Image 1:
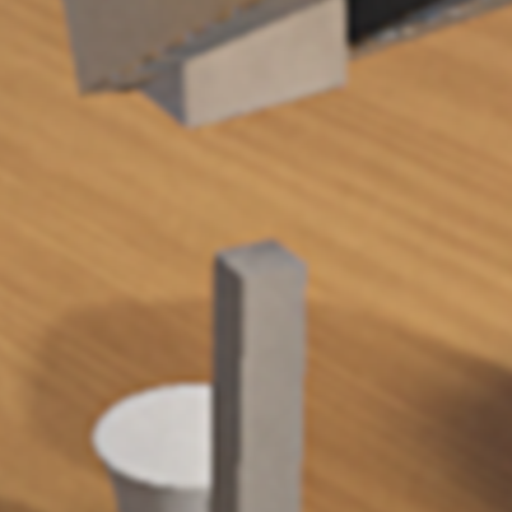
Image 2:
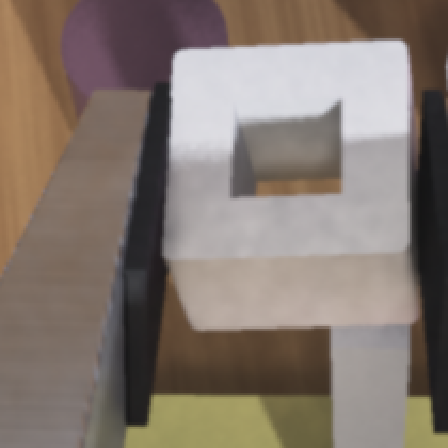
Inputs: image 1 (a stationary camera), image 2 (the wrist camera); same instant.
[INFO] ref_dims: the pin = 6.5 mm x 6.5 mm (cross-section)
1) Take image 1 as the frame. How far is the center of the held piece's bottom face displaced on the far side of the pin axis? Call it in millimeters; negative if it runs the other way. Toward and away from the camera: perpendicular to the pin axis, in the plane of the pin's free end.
-4.1
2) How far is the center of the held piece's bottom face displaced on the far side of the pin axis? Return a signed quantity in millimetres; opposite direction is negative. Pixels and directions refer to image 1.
-4.1
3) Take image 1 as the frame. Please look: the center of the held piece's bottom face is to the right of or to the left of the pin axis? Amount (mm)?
Left, 3.4 mm
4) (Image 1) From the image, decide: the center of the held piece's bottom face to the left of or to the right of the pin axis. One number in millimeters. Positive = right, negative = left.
-3.4
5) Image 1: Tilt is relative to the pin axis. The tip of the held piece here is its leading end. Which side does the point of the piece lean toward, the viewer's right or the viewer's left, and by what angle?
The viewer's right, 4°
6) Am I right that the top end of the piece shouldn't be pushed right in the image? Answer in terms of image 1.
No
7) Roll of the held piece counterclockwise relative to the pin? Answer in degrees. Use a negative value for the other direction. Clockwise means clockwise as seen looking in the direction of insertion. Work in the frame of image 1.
0
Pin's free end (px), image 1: (259, 257)
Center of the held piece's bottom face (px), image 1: (227, 77)
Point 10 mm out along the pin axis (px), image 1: (262, 157)
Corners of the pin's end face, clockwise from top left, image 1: (213, 251), (273, 238), (306, 263), (245, 277)
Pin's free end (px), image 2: (370, 312)
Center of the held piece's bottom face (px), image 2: (306, 225)
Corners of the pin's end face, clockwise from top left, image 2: (331, 276), (409, 277), (410, 348), (330, 347)
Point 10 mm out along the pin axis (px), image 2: (371, 258)
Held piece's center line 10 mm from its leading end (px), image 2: (290, 159)
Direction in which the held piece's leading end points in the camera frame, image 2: [0.11, 0.50, 0.86]
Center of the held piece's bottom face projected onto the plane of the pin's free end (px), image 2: (311, 334)
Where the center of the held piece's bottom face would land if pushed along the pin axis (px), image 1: (223, 276)
